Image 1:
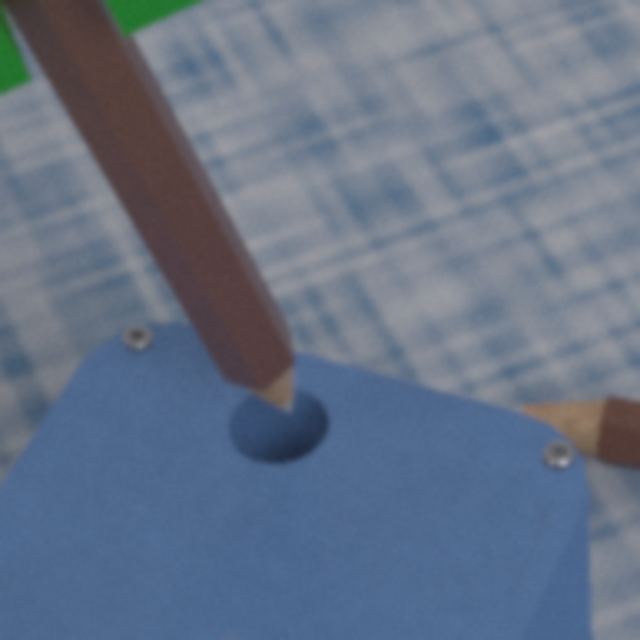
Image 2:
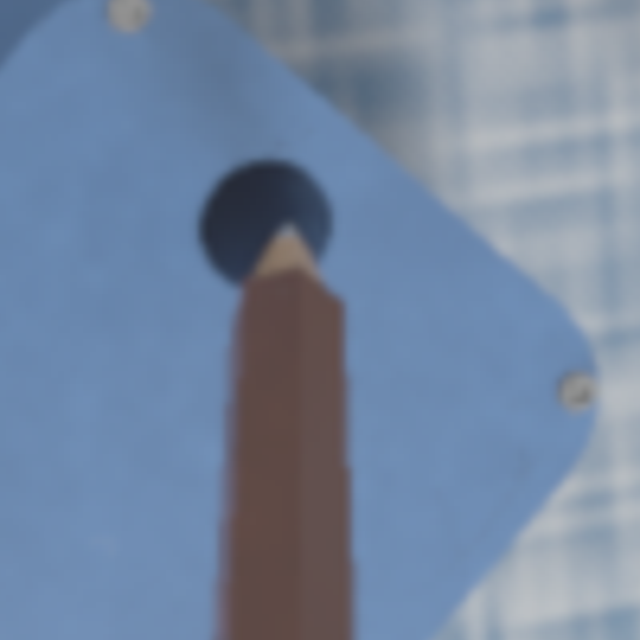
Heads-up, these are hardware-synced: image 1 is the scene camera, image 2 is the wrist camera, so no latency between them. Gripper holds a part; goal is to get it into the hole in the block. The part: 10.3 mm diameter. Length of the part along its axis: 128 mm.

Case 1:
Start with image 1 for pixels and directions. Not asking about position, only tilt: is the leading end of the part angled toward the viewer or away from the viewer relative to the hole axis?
Away
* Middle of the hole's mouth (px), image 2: (266, 226)
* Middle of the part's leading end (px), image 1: (288, 408)
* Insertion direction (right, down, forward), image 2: [-0.24, -0.18, 0.96]
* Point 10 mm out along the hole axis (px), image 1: (272, 369)
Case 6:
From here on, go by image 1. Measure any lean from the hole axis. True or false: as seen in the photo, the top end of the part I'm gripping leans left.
True
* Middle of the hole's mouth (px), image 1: (278, 425)
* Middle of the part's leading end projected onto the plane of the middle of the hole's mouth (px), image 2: (281, 224)
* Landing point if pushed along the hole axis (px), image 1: (289, 421)
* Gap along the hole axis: 2 mm
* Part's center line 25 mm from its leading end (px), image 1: (240, 323)
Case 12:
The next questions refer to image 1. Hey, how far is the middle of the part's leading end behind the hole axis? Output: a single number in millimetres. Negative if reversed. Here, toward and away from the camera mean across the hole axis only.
0
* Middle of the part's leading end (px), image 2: (287, 230)
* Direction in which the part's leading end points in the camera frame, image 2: [0.02, -0.42, 0.91]
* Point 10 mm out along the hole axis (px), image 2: (293, 250)
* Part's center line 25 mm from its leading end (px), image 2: (286, 369)
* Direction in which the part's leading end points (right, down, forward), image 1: [0.22, 0.58, 0.78]
